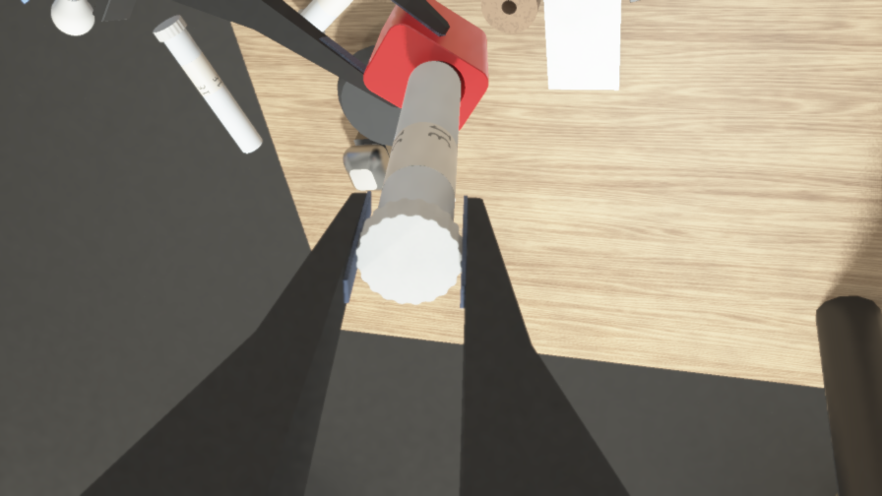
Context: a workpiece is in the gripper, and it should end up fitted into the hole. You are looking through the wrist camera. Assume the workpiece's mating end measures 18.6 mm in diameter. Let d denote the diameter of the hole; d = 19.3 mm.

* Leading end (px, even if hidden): [434, 86]
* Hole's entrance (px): [438, 87]
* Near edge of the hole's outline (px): [442, 61]
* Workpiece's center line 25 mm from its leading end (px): [430, 112]
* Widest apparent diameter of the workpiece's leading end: 48 px
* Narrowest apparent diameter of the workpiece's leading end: 46 px
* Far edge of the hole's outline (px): [435, 112]
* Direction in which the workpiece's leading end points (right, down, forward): [0.04, -0.52, 0.85]
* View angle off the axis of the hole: 19°
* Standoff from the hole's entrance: 6.9 mm
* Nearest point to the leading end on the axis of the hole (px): [437, 93]
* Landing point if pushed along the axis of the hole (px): [435, 80]
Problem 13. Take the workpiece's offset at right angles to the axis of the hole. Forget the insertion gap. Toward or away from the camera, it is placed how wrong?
Too much toward the camera
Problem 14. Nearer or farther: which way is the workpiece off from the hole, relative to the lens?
Nearer
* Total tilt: 0°
